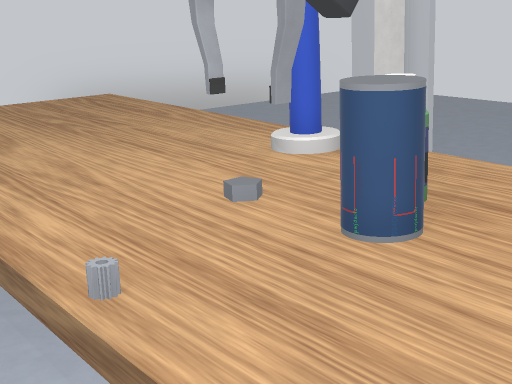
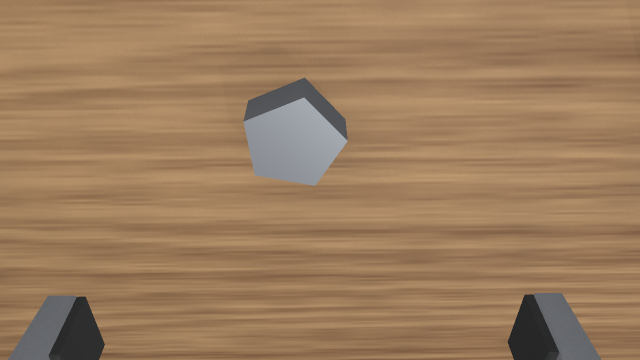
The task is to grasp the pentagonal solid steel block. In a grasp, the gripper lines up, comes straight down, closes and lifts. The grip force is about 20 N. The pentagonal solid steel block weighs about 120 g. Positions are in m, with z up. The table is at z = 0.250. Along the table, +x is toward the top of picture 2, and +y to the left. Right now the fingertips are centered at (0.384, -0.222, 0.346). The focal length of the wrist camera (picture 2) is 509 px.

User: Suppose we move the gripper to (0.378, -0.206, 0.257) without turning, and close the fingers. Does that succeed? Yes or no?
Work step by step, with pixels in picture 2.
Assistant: Open fingertips: (139, 139) and (393, 138)
Their height above the table: 0.007 m
Way in: clear.
The fingers overlap it by 0.009 m from their tips.
Width at the pads: 0.036 m
Once gripped, the pads press on it head-on.
Weight: about 120 g
Center of mass: (293, 134), 0.003 m horizontally from the middle of where it's gripped
The pads can hold that.
Answer: Yes

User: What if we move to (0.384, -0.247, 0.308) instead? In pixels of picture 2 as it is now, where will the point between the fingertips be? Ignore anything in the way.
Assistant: (391, 213)

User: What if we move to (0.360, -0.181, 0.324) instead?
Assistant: (169, 311)

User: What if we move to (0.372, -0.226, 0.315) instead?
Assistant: (321, 259)

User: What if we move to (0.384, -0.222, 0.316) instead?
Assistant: (307, 230)

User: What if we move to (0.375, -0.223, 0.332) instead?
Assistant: (311, 295)
